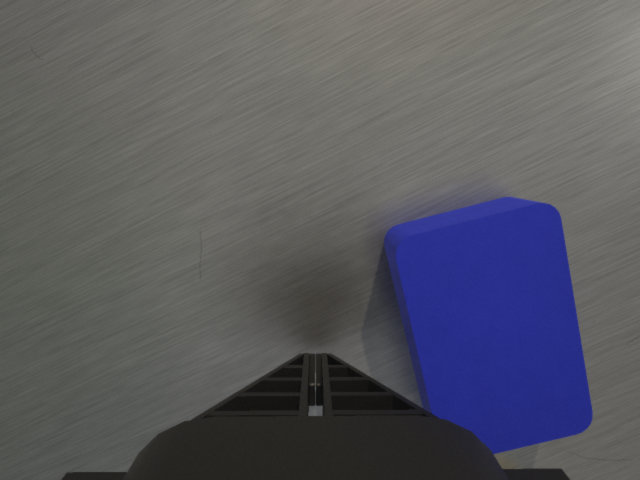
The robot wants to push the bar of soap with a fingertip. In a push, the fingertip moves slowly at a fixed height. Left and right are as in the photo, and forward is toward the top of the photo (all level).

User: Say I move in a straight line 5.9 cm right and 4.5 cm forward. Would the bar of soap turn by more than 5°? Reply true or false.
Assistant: true

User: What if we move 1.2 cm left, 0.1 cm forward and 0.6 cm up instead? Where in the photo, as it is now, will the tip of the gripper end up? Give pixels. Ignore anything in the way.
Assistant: [282, 368]

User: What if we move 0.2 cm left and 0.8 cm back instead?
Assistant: [309, 381]

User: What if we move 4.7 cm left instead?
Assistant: [193, 363]
